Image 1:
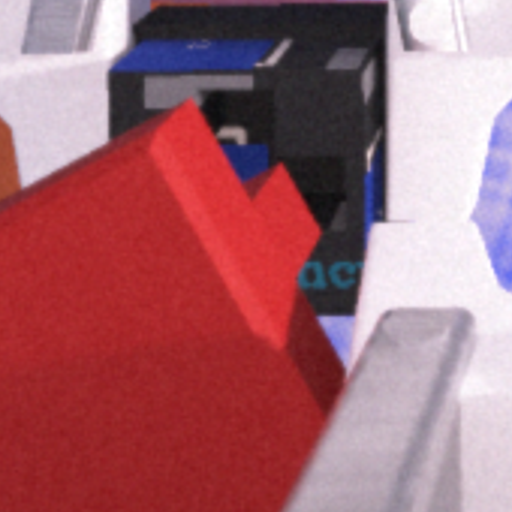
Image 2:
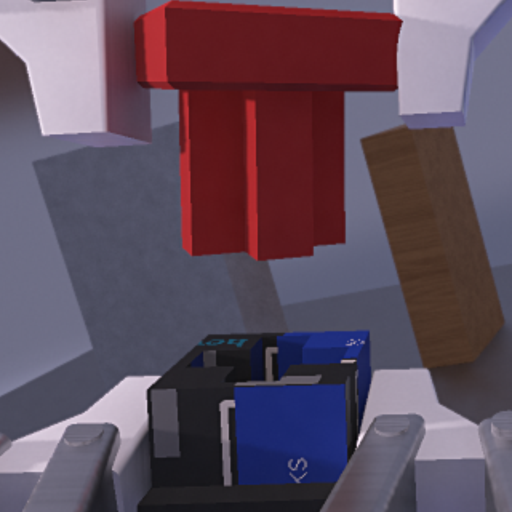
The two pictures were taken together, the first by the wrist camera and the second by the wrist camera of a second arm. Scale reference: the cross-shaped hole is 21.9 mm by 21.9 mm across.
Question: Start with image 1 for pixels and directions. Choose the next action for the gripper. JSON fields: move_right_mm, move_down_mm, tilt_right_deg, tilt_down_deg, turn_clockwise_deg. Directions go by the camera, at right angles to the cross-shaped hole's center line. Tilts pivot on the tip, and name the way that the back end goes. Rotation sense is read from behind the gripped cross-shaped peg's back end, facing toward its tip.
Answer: {"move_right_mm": 0.0, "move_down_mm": 0.0, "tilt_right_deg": 2, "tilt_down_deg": 0, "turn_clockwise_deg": 28}
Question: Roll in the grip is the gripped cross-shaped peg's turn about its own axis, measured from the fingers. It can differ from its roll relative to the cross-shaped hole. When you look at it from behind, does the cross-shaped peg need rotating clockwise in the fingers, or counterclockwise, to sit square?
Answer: clockwise
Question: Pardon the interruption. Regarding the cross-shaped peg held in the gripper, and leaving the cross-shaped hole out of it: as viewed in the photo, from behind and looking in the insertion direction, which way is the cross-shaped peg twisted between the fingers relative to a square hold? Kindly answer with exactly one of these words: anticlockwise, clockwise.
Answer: anticlockwise
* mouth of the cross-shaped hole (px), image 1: x=238, y=194
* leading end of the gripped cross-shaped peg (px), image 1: x=199, y=252
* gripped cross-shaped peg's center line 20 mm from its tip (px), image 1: x=132, y=339
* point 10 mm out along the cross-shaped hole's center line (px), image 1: x=216, y=227
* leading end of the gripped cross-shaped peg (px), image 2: x=265, y=245
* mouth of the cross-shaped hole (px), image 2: x=269, y=356
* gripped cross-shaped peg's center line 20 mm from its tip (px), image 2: x=263, y=107
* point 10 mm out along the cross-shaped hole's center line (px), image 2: x=266, y=290
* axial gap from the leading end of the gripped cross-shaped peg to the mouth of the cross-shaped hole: 16.6 mm
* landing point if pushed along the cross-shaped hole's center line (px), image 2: x=270, y=356
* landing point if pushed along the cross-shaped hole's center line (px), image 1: x=237, y=194
